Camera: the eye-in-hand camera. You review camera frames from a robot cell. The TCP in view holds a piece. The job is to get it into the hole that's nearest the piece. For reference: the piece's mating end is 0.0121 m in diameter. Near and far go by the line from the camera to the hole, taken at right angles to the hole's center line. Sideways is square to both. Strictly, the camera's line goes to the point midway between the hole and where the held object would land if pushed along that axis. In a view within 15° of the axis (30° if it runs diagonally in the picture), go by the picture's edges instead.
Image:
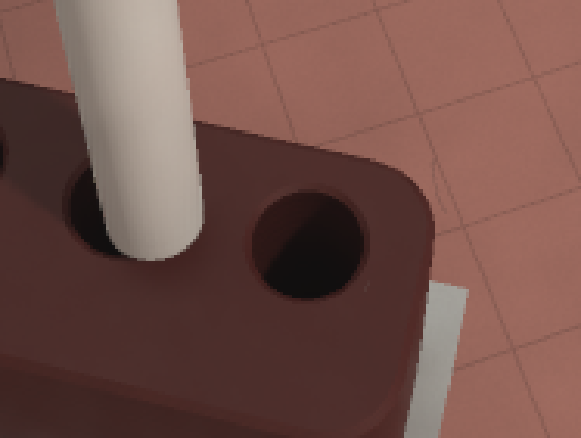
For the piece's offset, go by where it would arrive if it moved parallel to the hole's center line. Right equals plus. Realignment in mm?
-3 mm
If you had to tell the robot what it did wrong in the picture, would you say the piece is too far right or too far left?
I'd say it's too far right.
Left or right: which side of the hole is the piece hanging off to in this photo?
right
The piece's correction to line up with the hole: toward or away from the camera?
Away
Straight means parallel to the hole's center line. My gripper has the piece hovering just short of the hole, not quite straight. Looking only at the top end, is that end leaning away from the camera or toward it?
Away from the camera.
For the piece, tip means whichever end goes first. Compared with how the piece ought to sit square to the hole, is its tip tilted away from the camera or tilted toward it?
Toward it
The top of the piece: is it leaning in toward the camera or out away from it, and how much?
Out away from the camera, 7 degrees
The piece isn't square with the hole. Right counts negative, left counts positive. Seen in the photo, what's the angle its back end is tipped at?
-3°
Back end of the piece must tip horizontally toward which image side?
Left
